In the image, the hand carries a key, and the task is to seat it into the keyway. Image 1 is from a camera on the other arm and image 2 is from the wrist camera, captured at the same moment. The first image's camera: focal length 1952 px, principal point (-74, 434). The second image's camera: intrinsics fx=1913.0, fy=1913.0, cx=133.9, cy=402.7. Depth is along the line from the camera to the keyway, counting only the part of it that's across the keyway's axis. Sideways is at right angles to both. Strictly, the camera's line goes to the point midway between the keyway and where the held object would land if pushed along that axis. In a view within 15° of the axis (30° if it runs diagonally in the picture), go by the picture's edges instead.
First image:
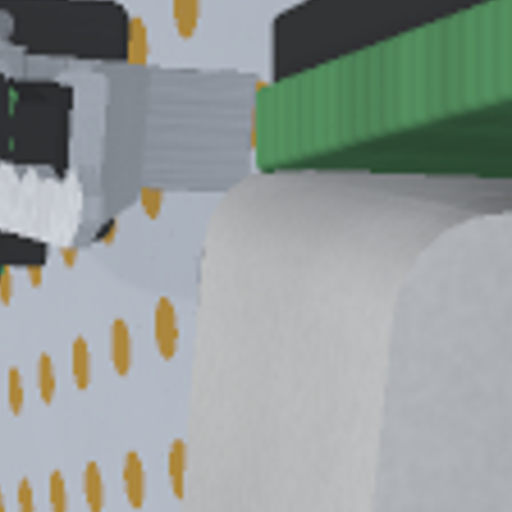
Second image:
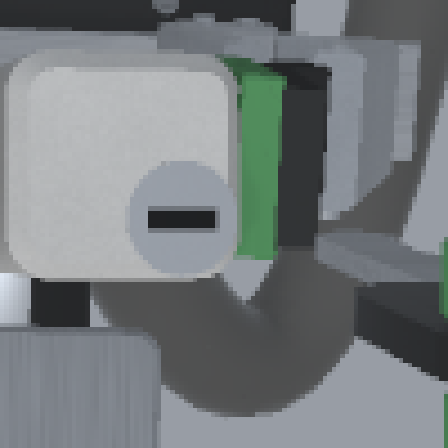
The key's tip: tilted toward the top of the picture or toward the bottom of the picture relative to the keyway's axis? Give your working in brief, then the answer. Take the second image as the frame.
Tip at (347, 243)
20 mm back along its center line: (424, 275)
If it were straight, that would be at (430, 246)
The difference has a component of 28.4 px toward the bottom of the picture
At about 11.41 px/mm, that's 28.4 / 11.41 = 2.5 mm
Its back end leans asin(2.5 / 20) = 7° that way, so its tip points toward the top of the picture
Answer: up
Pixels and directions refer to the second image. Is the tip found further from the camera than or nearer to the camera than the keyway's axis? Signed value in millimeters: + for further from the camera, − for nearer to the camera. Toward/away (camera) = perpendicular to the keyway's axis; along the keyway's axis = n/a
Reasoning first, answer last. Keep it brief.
The second image: tip at (347, 243), keyway at (183, 218)
The first image: tip at (92, 208), keyway at (294, 281)
Let g be the gap along the axis, d the offset away from the second image's camera, and s the offset downward in the second image
s ≈ 2.2 mm
In the second image it looks 16.1 mm out along the axis: 0.28 g + 0.96 d - 0.02 s = 16.1
In the first image it looks 0.7 mm across the axis (down is positive): -0.94 d + 0.34 s = 0.7
Solving: g = 57.5 mm, d = 0.1 mm
Answer: 0.1
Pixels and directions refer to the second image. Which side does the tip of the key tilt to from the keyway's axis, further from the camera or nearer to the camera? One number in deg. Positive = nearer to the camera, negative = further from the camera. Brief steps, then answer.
Tip at (347, 243)
20 mm back along its center line: (424, 275)
If it were straight, that would be at (430, 246)
The difference has a component of 3.8 px nearer to the camera
At about 10.53 px/mm, that's 3.8 / 10.53 = 0.4 mm
Its back end leans asin(0.4 / 20) = 1° that way, so its tip points further from the camera
Answer: -1
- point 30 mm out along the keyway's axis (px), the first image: (183, 237)
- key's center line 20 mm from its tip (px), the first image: (29, 195)
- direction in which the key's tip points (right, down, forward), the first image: [0.26, 0.18, -0.95]
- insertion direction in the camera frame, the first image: [0.14, 0.20, -0.97]
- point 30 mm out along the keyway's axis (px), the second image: (259, 219)
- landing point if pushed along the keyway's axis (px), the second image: (183, 235)
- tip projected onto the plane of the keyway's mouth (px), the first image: (265, 279)
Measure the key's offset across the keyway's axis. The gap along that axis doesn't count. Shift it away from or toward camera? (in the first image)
Away
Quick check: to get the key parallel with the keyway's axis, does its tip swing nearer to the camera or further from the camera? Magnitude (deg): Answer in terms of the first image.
6° nearer
